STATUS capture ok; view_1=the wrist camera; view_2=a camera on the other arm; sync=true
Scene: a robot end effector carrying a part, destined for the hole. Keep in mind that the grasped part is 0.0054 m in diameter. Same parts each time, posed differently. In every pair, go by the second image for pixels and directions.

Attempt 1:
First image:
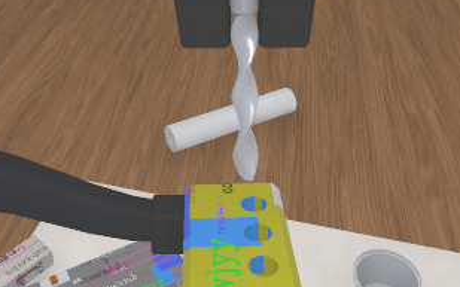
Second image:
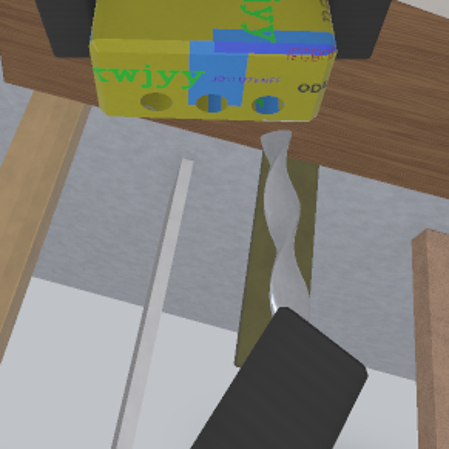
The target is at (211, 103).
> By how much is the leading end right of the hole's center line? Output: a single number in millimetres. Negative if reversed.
+10.4

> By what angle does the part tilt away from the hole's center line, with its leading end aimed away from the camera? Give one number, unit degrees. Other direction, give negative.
0.0

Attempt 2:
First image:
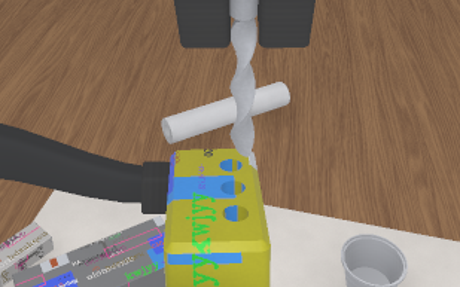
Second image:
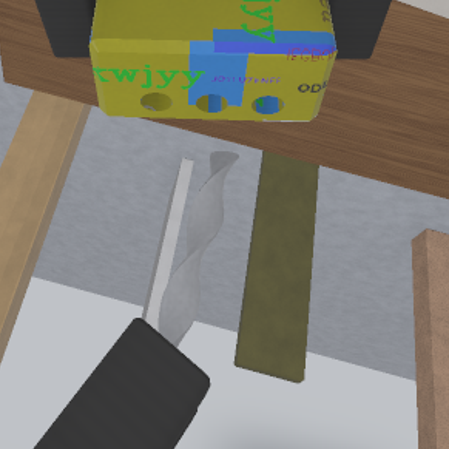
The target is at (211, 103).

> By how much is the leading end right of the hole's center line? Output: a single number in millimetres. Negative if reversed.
+2.0

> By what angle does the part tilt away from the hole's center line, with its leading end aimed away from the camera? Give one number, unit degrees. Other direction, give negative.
+1.1

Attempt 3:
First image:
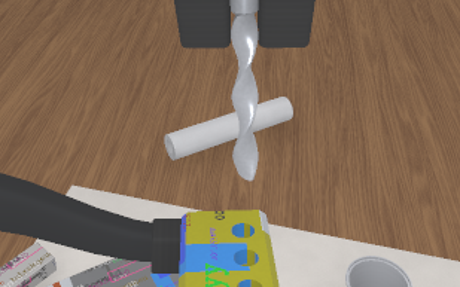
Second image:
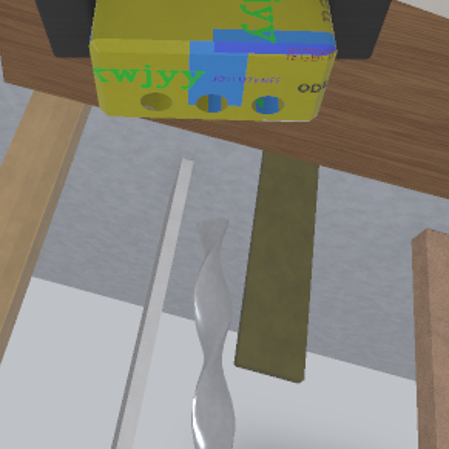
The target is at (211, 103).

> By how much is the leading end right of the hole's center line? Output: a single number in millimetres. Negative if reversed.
0.0

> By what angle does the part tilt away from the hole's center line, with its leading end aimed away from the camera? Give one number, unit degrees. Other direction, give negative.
0.0
